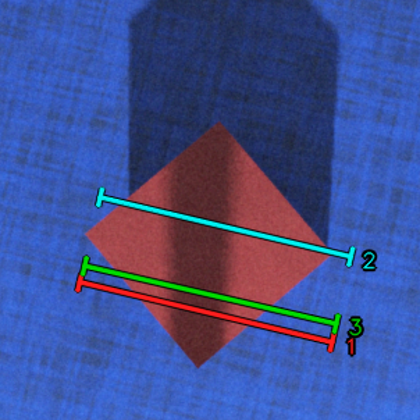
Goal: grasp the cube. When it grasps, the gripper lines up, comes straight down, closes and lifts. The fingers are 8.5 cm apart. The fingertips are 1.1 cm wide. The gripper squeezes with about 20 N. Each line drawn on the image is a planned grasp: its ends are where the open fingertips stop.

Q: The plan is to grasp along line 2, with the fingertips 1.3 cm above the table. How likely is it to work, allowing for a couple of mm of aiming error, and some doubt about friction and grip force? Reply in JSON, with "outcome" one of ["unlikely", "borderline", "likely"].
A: {"outcome": "likely"}
